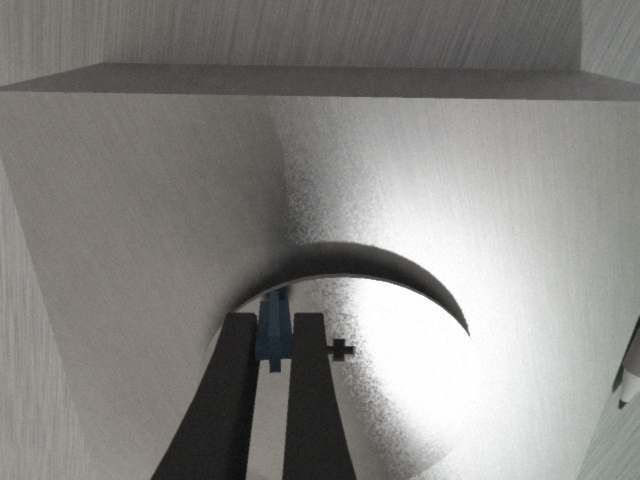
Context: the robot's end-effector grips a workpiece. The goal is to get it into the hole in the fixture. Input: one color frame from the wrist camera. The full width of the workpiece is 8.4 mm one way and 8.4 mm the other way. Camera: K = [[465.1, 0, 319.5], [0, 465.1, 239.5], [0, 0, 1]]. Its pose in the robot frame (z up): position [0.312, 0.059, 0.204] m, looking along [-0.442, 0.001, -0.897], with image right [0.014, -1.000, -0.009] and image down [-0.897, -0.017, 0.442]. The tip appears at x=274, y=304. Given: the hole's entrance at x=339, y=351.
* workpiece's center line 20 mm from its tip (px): x=274, y=325
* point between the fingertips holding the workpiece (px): x=277, y=334
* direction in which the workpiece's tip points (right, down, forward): [-0.10, -0.14, 0.99]
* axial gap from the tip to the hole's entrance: 2 mm
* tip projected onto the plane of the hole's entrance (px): x=275, y=301
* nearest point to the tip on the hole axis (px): x=339, y=354
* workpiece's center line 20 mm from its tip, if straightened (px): x=267, y=347

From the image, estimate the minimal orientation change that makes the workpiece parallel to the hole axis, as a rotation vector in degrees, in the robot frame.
[-6, -18, 0]

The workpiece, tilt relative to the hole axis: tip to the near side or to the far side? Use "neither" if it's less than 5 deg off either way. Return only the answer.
far side

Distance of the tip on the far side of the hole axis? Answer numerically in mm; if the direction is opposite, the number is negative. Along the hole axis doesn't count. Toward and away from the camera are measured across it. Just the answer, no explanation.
-18

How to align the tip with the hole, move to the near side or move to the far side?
far side

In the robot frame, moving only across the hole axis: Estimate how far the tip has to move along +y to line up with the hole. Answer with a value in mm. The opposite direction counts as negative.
-20

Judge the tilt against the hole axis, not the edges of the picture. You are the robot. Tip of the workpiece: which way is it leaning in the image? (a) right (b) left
b

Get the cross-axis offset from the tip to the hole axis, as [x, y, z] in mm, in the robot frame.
[-18.8, -20.2, 0.0]

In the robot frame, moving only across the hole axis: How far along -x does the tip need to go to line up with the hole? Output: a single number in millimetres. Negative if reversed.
19

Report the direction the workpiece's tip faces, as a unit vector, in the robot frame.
[-0.32, 0.10, -0.94]
